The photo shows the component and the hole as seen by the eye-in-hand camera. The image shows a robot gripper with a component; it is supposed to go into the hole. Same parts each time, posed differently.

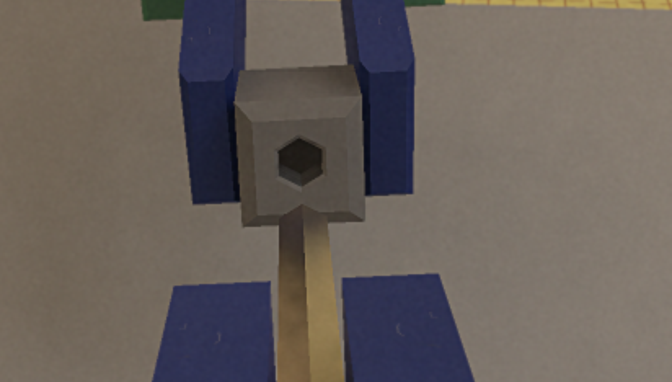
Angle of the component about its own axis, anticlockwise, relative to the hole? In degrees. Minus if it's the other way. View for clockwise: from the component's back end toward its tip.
0
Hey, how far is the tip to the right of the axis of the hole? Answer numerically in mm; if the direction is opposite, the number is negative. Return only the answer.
0.0
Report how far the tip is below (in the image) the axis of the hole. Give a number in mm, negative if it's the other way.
0.0
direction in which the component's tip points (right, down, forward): [0.02, -0.32, 0.95]

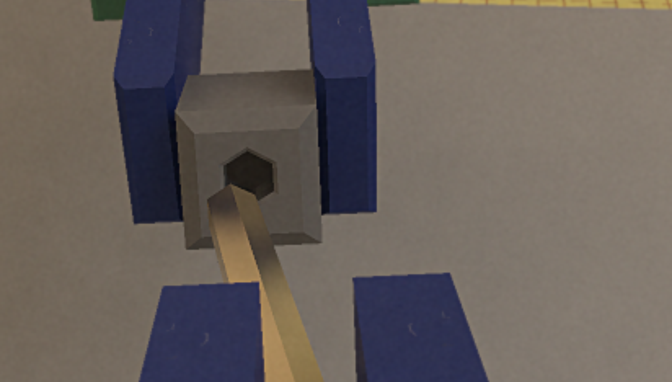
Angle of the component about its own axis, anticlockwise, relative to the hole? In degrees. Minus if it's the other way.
0
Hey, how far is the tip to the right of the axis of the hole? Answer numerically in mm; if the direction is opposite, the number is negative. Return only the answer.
-1.5
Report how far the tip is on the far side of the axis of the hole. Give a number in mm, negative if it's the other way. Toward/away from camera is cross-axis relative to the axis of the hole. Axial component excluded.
0.4
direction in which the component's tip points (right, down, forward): [-0.12, -0.37, 0.92]

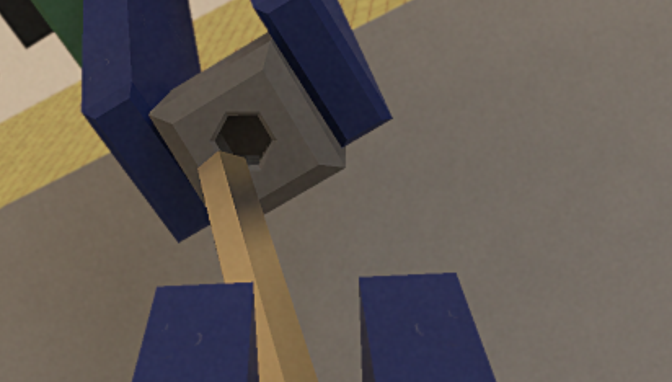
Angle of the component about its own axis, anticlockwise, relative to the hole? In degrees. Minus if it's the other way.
-21
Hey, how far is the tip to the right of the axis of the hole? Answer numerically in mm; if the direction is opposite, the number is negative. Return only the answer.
-1.4
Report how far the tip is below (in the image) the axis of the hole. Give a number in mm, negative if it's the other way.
2.0
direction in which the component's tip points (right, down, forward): [-0.13, -0.45, 0.88]

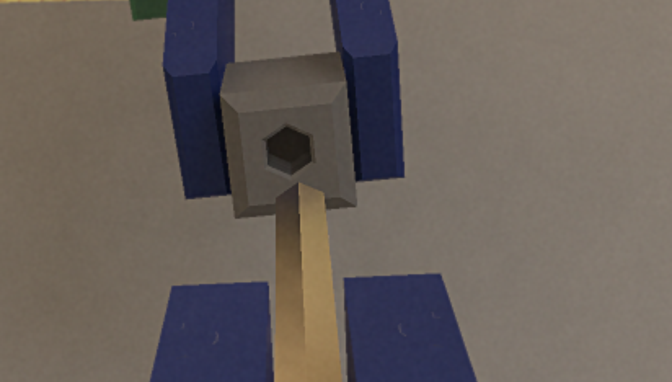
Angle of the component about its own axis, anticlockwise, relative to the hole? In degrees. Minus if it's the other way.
1
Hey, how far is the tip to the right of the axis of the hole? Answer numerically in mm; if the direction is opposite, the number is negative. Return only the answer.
1.2
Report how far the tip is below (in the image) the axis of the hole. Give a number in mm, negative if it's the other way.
-1.2
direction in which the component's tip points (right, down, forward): [0.01, -0.37, 0.93]

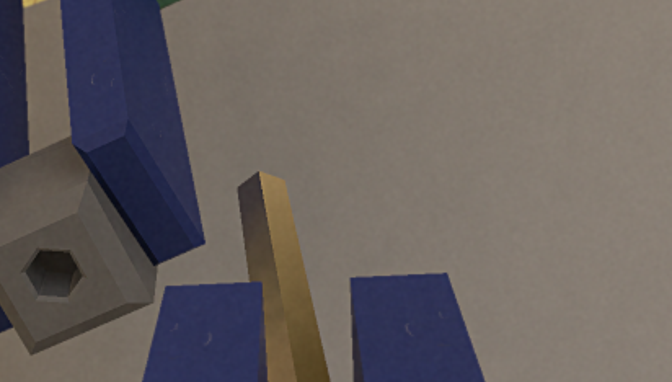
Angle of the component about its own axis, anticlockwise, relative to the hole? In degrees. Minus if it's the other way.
-16
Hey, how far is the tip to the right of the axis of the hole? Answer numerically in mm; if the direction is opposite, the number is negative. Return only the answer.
21.8
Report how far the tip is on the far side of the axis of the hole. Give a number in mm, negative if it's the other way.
-14.9
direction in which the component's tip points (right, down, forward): [-0.06, -0.40, 0.92]

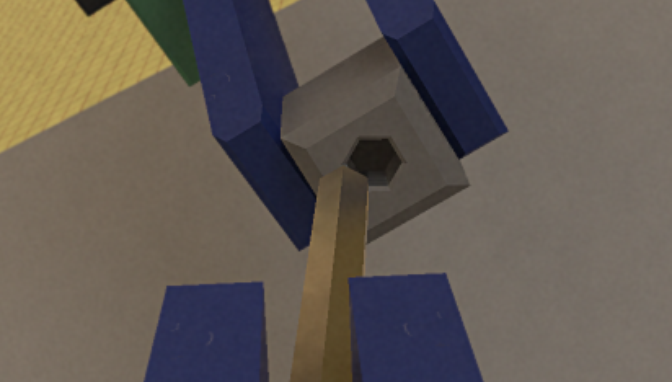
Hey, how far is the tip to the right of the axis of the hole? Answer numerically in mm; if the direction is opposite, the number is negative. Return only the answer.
-3.7
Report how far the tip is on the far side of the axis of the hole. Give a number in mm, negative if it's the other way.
-1.6
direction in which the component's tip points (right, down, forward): [0.09, -0.41, 0.91]

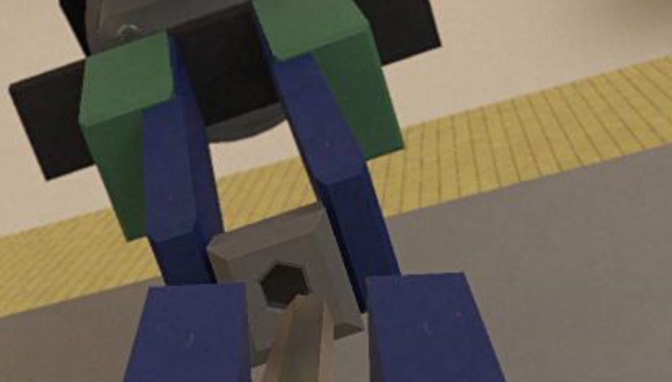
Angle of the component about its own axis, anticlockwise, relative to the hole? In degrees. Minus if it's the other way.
2
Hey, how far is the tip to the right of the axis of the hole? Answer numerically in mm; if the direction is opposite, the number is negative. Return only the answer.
2.3
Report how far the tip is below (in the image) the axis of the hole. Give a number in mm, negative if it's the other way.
0.6
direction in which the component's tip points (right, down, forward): [0.06, -0.11, 0.99]

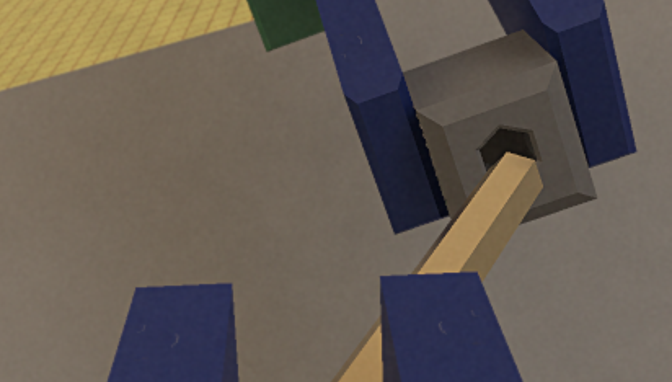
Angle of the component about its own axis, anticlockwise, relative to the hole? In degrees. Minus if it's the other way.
0
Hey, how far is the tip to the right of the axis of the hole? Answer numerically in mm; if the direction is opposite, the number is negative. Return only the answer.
-1.1
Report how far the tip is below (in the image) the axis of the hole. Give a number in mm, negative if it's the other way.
-0.6
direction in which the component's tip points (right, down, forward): [0.41, -0.43, 0.80]
